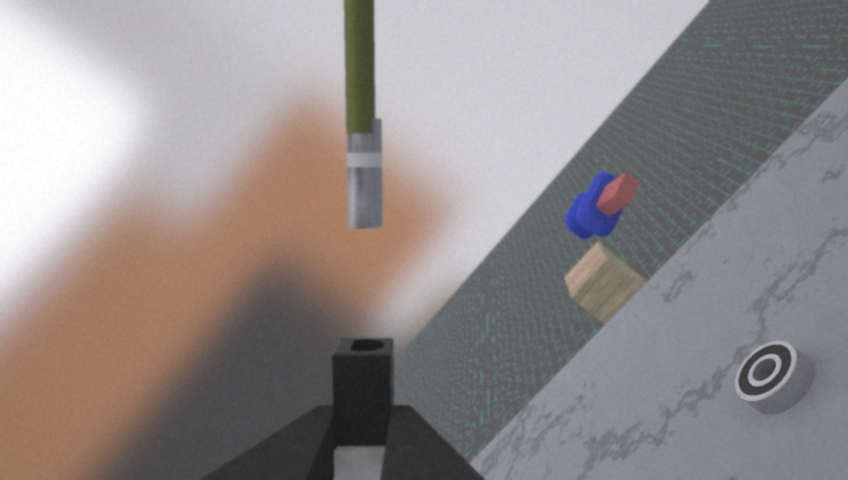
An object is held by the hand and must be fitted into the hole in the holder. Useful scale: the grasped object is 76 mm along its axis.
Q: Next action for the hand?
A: It's lined up and straight, so slide it straight in.
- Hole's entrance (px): (364, 345)
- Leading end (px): (362, 226)
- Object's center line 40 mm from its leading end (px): (359, 27)
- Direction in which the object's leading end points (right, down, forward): [0.00, 0.99, 0.14]
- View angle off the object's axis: 83.5°
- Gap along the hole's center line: 25 mm
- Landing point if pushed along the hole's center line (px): (364, 345)
